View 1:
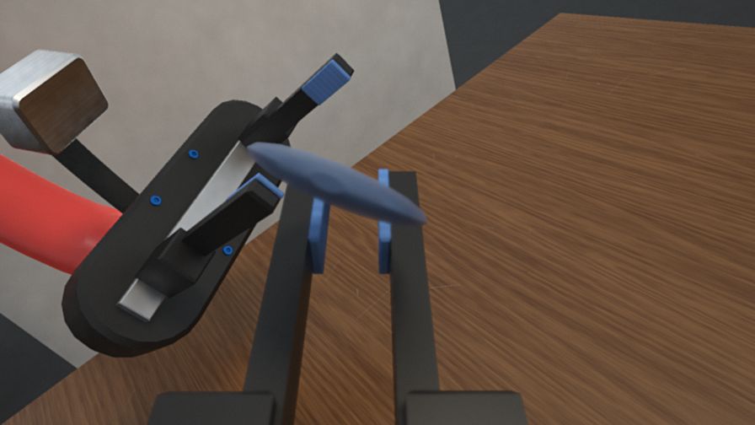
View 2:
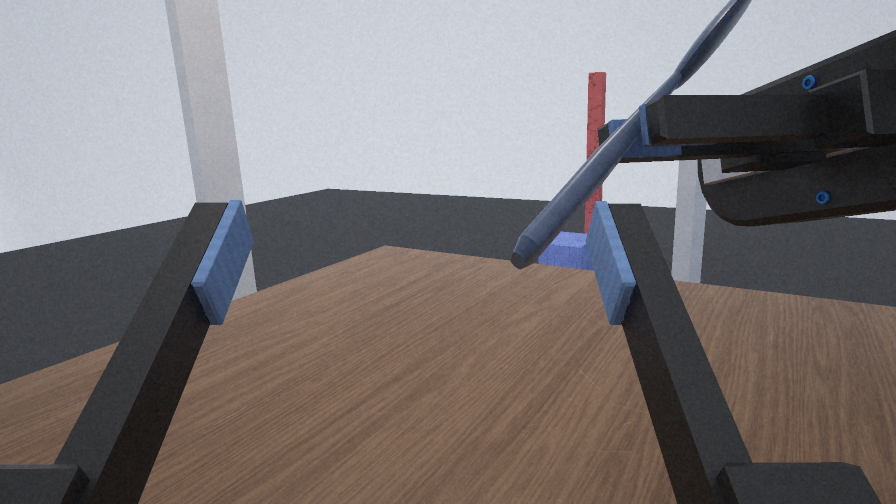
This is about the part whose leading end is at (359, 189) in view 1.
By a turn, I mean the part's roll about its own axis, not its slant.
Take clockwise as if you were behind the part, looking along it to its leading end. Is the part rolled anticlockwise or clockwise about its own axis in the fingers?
clockwise
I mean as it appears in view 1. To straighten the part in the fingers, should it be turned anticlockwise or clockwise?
anticlockwise
